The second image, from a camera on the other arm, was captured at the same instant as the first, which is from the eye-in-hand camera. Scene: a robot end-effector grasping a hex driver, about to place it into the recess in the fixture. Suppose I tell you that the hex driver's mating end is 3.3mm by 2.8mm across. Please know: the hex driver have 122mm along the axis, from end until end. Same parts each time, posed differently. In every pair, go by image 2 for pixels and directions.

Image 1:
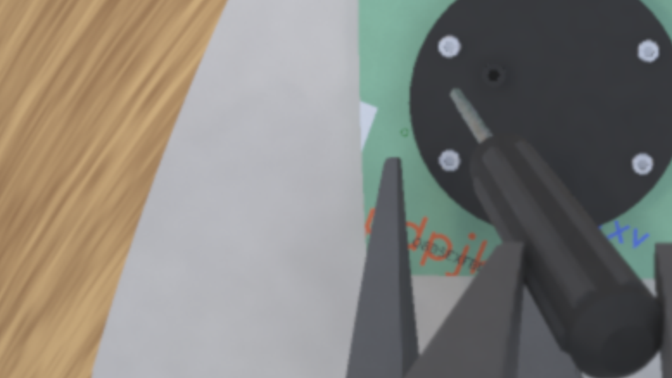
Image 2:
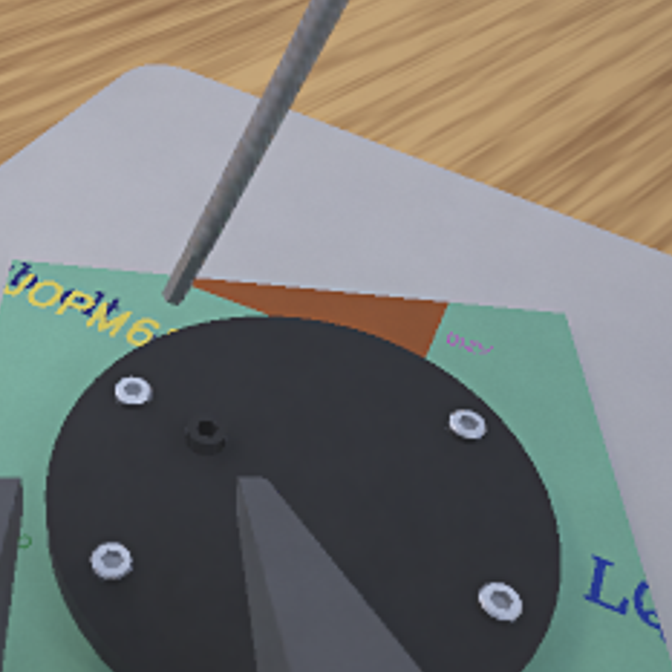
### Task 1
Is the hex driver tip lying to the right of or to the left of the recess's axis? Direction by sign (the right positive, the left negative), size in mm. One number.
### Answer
-8
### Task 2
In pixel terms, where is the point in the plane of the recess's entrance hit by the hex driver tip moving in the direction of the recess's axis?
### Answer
(158, 426)

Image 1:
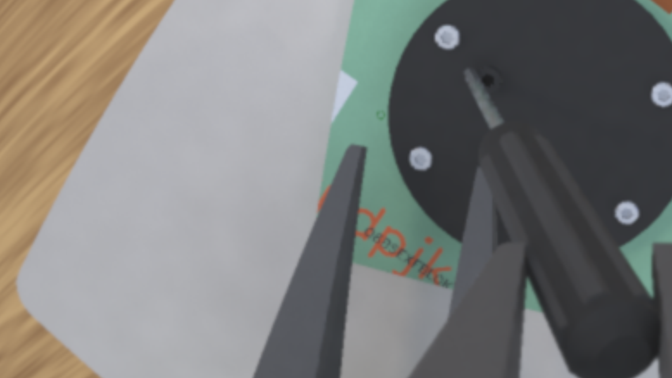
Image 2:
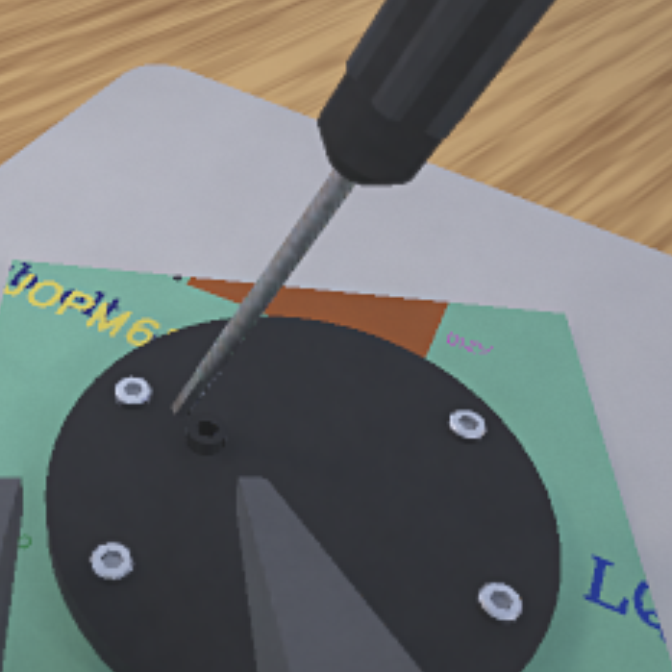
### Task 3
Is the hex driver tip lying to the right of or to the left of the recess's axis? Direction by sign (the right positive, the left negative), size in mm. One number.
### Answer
-5
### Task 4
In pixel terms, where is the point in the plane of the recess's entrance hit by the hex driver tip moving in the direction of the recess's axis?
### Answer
(178, 419)

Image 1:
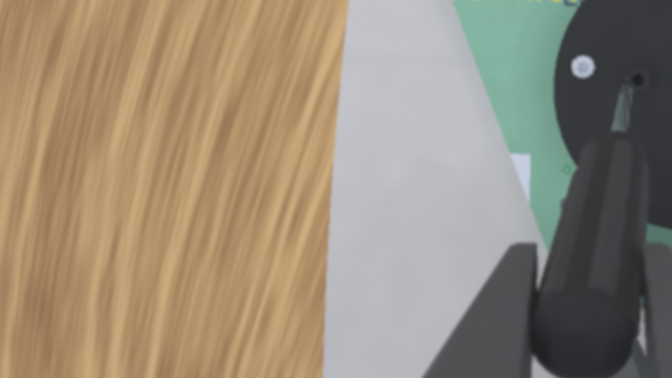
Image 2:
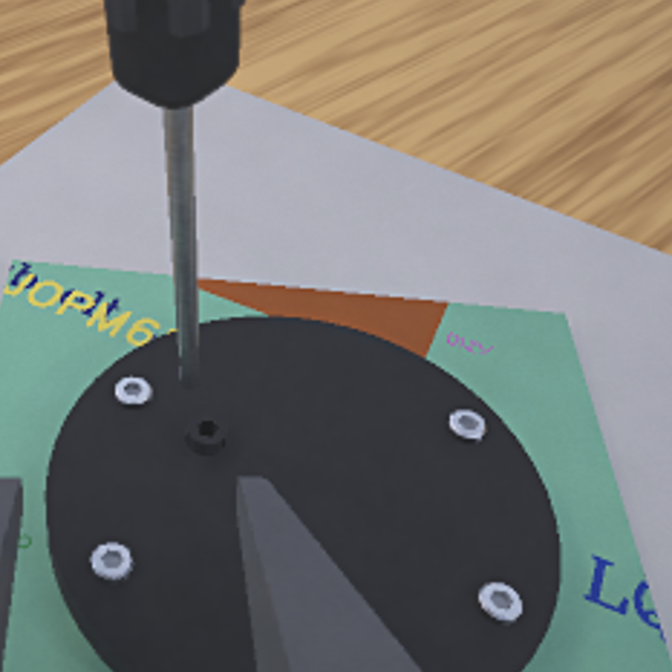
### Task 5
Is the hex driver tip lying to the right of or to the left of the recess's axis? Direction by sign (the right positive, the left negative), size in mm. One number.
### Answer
-4
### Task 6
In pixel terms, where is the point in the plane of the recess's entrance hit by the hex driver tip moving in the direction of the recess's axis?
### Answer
(184, 426)

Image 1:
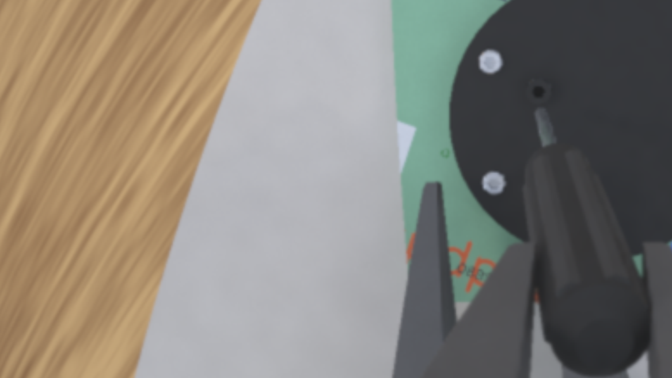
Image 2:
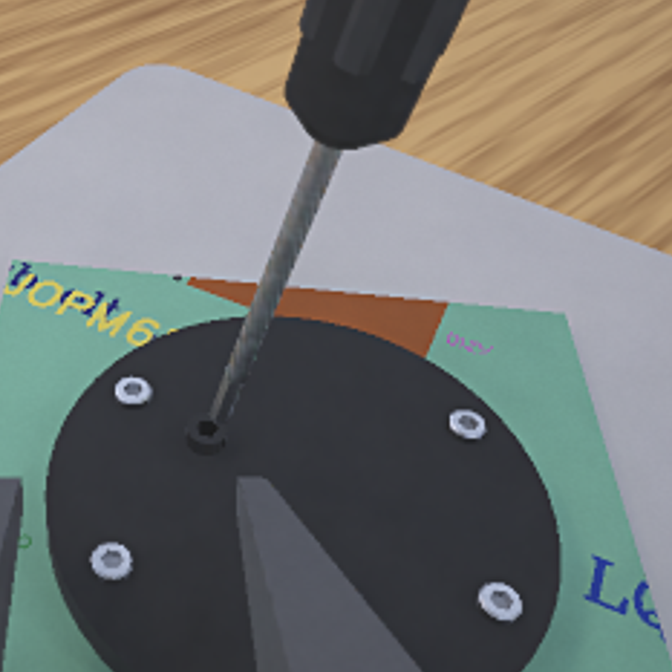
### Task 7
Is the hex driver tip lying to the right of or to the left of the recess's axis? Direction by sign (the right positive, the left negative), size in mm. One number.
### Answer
2
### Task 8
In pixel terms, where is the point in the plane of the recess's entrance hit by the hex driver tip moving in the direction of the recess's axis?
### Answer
(212, 448)

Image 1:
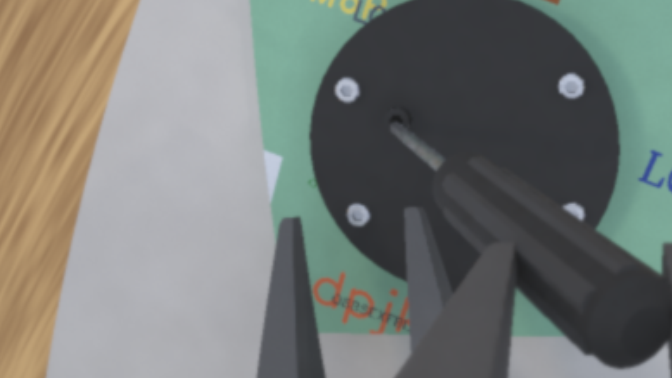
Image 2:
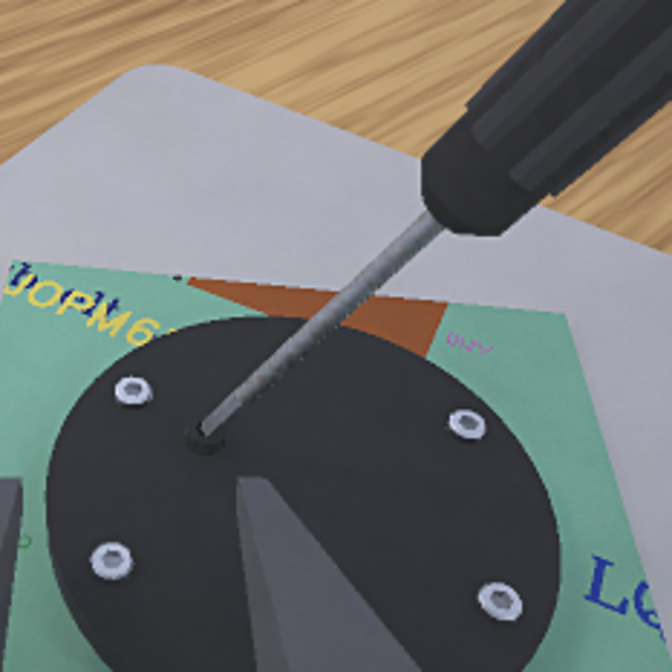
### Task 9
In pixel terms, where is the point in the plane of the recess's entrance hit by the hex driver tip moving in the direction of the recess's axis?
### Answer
(207, 434)
